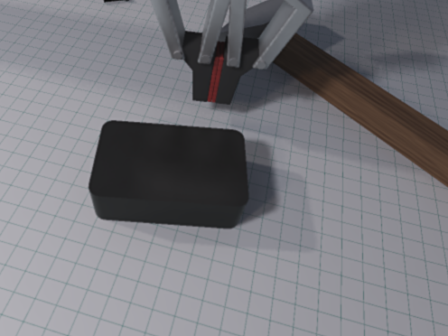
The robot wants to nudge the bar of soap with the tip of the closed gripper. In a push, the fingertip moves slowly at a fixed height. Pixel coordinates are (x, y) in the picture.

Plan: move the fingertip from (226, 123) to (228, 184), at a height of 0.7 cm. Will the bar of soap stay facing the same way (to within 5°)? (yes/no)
no
